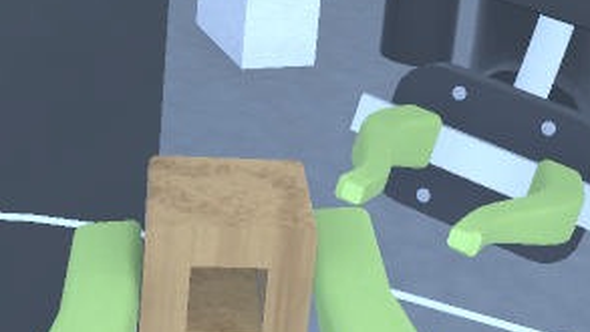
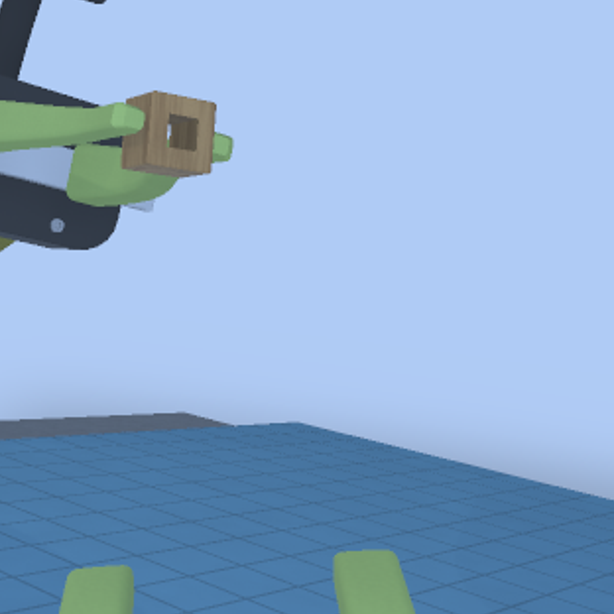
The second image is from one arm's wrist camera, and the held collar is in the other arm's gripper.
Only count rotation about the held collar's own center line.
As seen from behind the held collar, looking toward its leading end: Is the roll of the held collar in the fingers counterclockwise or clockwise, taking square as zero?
Clockwise
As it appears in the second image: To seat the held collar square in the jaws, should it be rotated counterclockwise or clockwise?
Clockwise
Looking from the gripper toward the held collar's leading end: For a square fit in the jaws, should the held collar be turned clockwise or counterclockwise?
Counterclockwise
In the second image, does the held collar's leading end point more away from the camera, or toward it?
Toward
